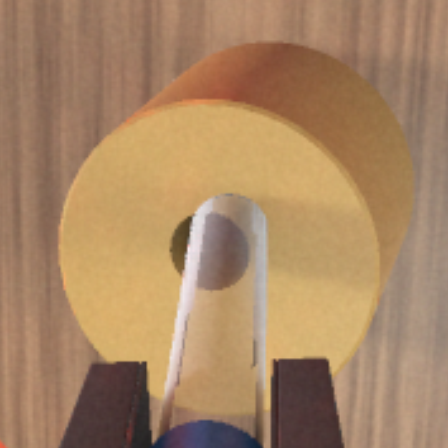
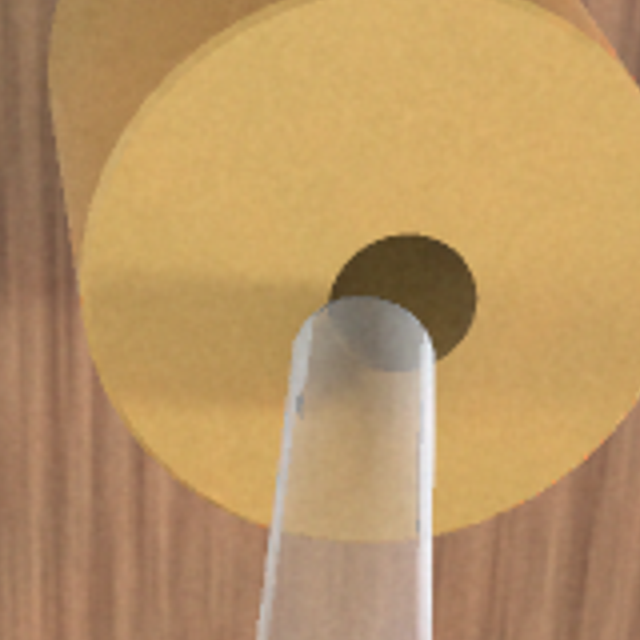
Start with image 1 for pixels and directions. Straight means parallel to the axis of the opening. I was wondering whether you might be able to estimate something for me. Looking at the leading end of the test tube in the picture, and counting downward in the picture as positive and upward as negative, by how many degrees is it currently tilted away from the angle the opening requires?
-1.9°
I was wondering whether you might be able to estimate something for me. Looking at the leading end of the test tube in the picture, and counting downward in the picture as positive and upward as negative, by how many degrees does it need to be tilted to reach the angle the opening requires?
+1.9°
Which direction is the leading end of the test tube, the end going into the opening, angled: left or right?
left
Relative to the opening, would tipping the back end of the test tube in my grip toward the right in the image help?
No
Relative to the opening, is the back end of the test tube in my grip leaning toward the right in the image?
Yes
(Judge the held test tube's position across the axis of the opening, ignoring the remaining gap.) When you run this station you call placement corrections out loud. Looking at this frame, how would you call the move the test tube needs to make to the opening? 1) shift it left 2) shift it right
1
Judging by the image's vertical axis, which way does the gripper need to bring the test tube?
Down
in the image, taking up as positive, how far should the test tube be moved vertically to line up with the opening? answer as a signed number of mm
-4 mm
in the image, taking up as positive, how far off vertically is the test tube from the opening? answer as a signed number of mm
+4 mm
